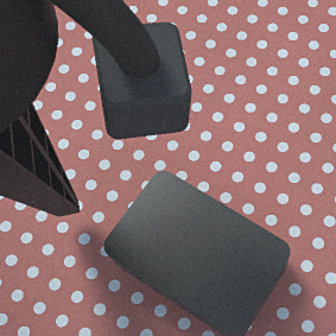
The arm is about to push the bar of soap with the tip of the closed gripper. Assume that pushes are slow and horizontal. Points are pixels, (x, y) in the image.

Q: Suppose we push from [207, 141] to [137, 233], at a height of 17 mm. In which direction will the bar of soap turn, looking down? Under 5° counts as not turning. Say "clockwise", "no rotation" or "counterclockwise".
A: counterclockwise
